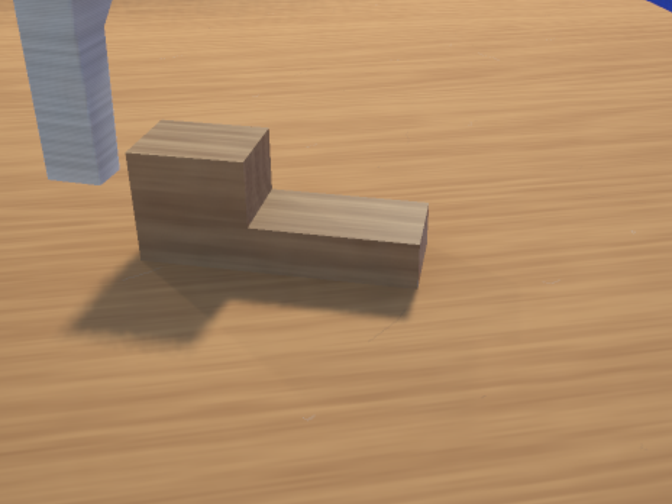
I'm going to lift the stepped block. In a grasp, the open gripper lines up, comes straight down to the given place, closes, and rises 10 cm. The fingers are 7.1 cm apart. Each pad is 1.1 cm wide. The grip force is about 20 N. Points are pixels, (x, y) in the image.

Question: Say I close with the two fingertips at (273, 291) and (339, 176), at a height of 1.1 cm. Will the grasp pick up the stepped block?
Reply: Yes.
